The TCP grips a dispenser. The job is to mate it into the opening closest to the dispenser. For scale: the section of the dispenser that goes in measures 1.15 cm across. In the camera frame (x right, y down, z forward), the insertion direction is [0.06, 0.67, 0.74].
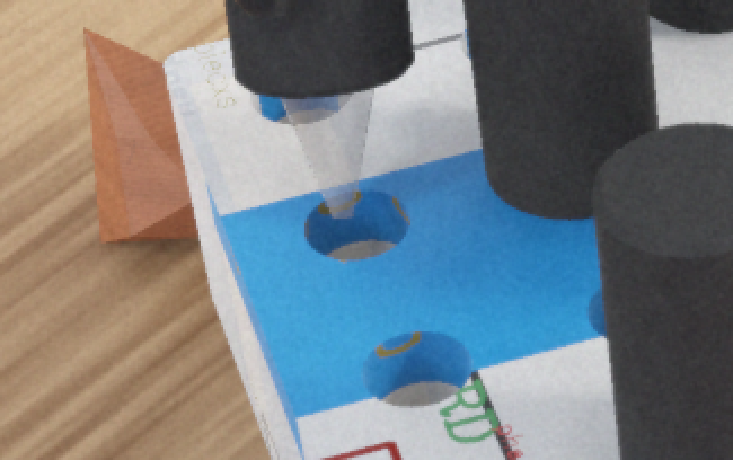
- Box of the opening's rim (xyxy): [304, 190, 409, 260]
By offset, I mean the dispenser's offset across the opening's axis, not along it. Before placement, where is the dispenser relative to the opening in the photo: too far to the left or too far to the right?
It's too far to the left.
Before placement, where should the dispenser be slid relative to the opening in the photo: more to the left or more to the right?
It should be slid more to the right.
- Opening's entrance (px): [357, 225]
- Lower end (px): [342, 216]
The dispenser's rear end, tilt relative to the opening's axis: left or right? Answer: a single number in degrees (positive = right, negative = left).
+3
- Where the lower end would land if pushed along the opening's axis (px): [343, 219]
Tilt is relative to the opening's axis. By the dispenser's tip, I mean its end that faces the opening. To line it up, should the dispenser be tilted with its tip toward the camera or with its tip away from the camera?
Tilt it 23° with its tip away from the camera.
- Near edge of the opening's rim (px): [363, 259]
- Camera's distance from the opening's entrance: 42.6 cm
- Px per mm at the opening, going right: 9.0
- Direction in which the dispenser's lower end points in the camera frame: [0.08, 0.91, 0.40]
